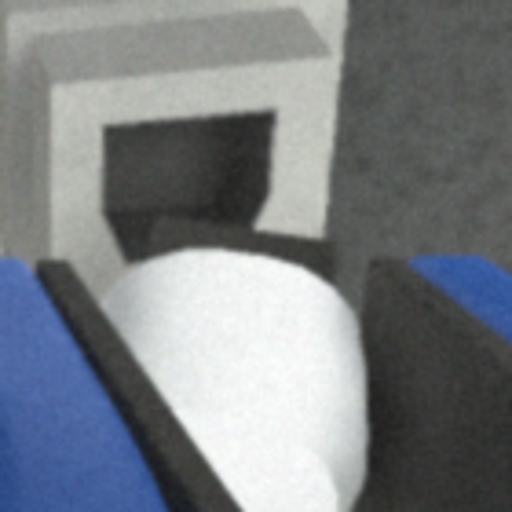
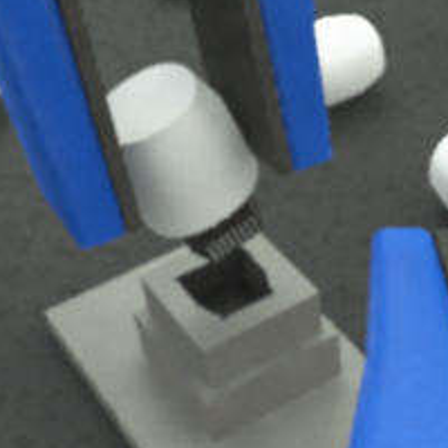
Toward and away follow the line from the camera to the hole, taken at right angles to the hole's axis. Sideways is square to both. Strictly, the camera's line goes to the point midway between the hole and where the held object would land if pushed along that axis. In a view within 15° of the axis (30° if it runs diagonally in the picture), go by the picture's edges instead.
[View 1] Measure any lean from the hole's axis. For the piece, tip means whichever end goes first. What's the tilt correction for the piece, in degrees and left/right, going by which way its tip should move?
14° left
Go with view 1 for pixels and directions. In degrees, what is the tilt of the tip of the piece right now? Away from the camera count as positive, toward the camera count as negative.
+11°
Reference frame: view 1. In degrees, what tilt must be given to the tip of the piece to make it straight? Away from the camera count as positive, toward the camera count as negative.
-11°
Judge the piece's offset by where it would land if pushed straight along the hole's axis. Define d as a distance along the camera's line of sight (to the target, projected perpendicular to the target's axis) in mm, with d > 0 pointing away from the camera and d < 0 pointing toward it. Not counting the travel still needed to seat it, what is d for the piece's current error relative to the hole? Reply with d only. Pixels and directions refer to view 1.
1
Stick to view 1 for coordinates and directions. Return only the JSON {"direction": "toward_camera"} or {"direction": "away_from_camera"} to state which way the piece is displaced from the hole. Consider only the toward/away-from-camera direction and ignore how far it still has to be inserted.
{"direction": "away_from_camera"}
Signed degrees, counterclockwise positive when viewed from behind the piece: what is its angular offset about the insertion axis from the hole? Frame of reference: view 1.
-6
